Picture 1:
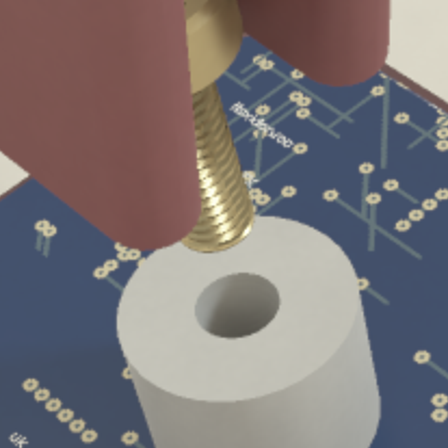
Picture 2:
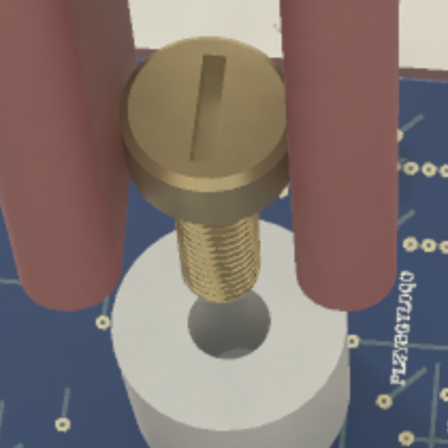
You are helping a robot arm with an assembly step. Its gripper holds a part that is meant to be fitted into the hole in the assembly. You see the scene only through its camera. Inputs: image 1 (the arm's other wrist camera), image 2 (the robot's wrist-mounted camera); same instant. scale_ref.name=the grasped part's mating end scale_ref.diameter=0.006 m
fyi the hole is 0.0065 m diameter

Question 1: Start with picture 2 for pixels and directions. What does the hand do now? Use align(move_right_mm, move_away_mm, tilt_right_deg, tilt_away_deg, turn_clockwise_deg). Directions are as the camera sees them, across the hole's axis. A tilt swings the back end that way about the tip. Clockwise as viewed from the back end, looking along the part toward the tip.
align(-0.1, -0.1, -3, 1, 0)
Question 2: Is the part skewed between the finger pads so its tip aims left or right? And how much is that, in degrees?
left, 2°
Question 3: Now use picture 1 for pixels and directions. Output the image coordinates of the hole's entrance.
(237, 305)
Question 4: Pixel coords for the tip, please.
(215, 223)
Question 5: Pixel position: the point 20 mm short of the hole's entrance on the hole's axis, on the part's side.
(186, 112)
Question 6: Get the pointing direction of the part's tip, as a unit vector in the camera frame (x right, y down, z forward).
[0.15, 0.60, 0.78]
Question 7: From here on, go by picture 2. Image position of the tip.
(220, 268)
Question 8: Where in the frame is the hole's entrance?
(229, 321)
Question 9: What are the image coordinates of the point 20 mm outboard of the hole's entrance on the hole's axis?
(206, 199)
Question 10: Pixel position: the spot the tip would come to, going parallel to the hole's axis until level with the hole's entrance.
(230, 320)
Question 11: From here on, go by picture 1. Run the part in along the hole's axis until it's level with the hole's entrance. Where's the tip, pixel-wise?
(237, 306)
